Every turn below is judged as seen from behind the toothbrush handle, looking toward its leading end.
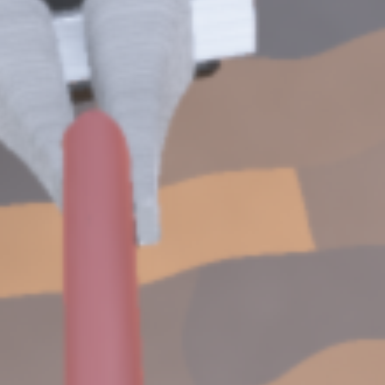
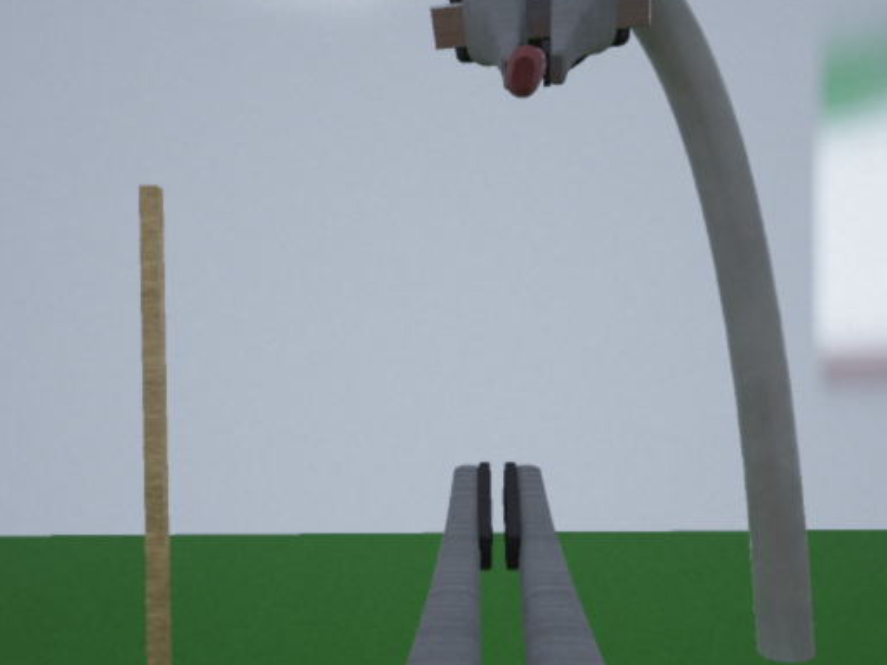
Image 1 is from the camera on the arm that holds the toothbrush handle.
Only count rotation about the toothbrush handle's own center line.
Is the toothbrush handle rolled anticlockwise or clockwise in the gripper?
anticlockwise
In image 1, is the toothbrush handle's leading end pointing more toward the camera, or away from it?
away
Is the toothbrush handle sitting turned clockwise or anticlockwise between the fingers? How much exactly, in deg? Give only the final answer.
anticlockwise, 16°
